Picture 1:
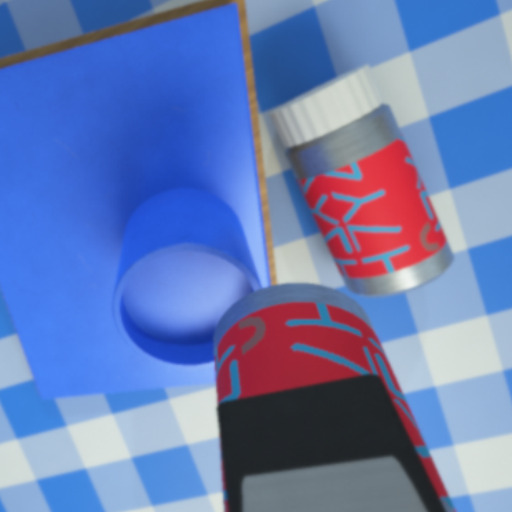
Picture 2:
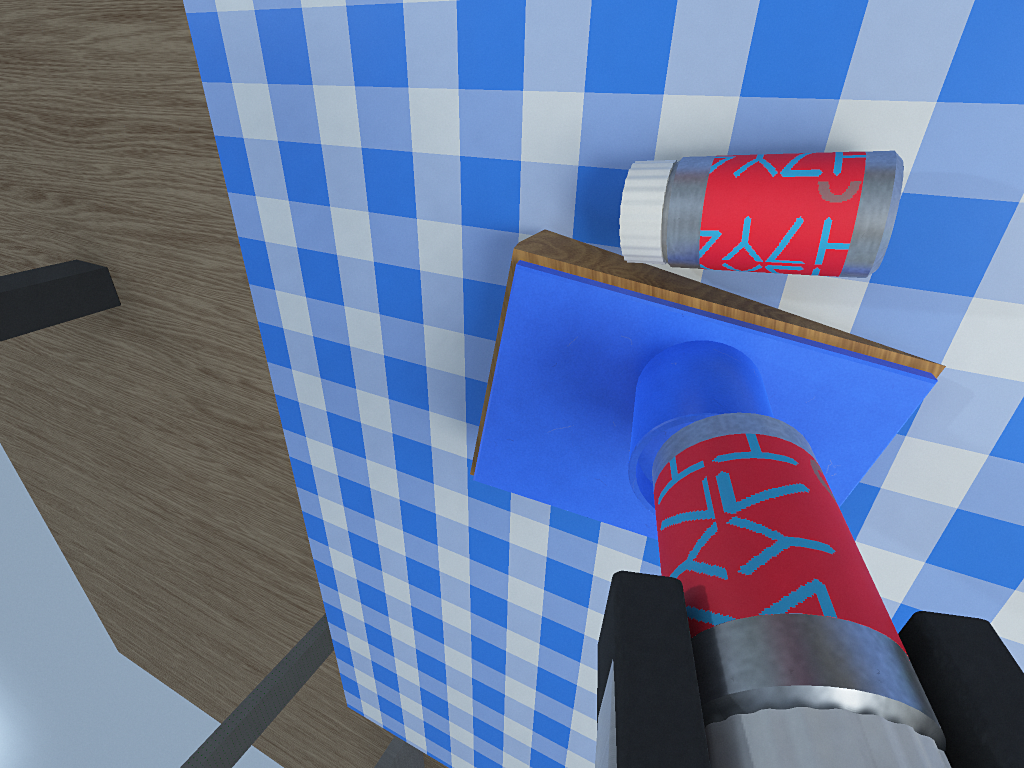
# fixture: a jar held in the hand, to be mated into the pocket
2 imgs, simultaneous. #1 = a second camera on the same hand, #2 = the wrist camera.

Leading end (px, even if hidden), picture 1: [288, 335]
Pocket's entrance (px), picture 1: [186, 311]
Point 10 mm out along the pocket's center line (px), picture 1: [188, 332]
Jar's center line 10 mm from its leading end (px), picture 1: [296, 369]
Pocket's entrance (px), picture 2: [705, 477]
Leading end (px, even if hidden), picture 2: [728, 465]
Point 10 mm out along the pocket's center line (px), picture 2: [707, 502]
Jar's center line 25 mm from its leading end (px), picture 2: [754, 565]
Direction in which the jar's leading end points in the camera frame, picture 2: [0.15, -0.58, 0.80]
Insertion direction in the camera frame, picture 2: [0.25, -0.51, 0.82]
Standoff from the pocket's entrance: 23 mm
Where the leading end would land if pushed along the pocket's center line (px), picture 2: [719, 407]
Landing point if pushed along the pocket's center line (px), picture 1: [269, 283]
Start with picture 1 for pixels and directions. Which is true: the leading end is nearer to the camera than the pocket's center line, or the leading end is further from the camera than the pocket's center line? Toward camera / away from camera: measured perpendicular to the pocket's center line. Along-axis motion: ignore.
Nearer
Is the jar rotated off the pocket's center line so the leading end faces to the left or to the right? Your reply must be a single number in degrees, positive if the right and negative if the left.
3
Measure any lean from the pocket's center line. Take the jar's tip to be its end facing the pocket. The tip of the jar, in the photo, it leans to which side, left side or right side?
right
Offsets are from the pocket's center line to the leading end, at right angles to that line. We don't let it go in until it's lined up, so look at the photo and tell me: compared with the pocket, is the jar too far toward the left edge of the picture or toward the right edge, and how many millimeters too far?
Toward the right edge, 22 mm
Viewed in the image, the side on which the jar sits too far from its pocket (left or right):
Right
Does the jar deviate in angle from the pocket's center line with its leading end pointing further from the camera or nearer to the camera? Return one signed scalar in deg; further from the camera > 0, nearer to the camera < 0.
-6
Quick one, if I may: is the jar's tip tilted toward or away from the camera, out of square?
Toward
